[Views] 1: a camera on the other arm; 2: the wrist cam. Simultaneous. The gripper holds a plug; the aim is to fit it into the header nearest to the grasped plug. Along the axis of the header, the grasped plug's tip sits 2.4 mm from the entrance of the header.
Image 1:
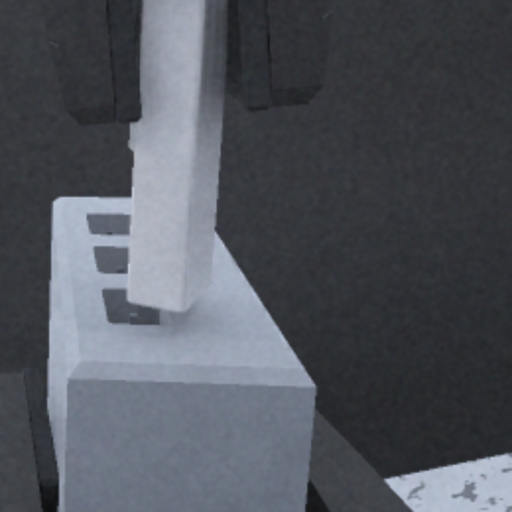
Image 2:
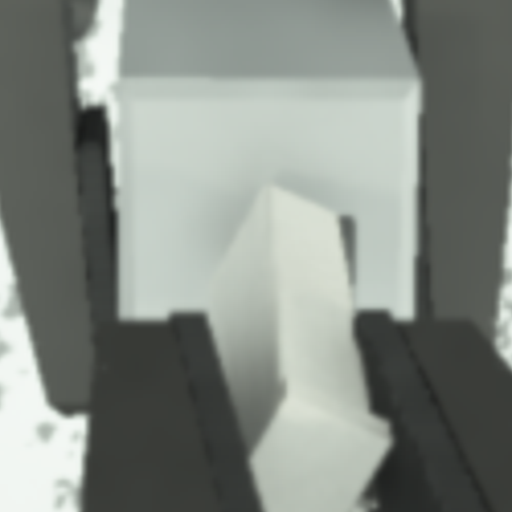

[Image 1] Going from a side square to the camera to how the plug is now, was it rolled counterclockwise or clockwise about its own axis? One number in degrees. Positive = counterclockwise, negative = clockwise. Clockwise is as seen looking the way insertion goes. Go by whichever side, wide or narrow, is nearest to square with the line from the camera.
-17
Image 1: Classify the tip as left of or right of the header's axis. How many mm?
right, 3.1 mm
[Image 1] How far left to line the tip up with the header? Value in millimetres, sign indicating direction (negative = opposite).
3.1
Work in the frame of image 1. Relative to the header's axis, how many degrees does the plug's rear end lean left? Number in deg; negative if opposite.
0
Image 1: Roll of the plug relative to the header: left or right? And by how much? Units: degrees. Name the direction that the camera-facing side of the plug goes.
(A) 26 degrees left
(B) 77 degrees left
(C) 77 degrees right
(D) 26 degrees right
A
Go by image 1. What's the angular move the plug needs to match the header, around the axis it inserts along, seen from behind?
26 degrees counterclockwise
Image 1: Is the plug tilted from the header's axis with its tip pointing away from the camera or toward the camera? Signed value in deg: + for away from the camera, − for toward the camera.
0
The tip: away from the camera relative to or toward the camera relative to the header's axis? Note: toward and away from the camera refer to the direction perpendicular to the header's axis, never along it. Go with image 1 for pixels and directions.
toward
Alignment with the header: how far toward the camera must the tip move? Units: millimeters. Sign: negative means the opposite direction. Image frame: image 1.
-2.6
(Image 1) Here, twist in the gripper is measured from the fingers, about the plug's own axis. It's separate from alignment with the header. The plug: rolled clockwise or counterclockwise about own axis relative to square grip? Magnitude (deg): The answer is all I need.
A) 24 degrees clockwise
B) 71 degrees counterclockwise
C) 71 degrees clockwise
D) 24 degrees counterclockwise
A
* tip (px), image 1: (169, 294)
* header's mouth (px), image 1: (135, 305)
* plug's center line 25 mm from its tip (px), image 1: (186, 25)
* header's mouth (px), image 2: (311, 277)
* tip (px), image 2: (272, 251)
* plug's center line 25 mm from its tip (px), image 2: (289, 448)
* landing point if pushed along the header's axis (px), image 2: (271, 236)
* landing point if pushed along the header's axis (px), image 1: (168, 318)
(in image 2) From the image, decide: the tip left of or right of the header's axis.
left
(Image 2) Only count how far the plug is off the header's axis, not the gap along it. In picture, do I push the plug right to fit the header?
Yes
